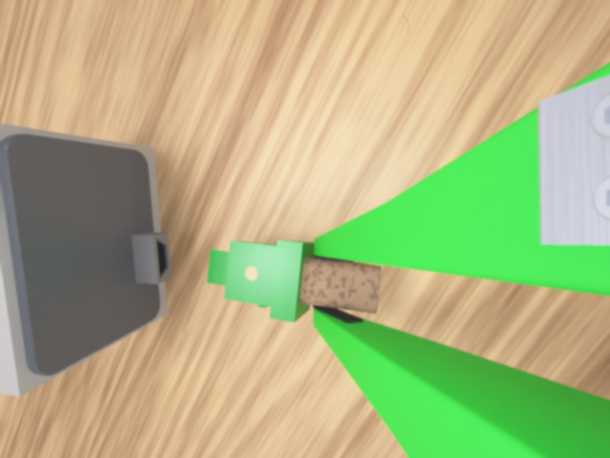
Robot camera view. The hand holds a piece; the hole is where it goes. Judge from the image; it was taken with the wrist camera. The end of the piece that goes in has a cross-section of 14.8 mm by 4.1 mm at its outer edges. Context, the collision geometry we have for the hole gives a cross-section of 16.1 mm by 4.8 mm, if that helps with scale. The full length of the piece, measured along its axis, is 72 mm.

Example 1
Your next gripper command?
Tilt the piece's back end 5° toward the top of the picture, pivoting on its leading end. Twist it 9° anticlockwise, as seen from its back end. Shift the piece 2.9 mm toward the top of the picture and 0.6 mm nearer to the camera. Then guide it straight in.
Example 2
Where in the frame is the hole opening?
(162, 257)
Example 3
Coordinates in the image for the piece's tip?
(210, 265)
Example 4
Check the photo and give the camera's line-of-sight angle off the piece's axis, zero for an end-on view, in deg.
60°
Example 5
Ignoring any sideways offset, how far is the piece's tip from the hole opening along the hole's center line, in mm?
24.7 mm
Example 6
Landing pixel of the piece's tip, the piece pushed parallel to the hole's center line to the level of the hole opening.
(163, 263)
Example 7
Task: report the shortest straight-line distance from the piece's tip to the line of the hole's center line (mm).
2.9 mm
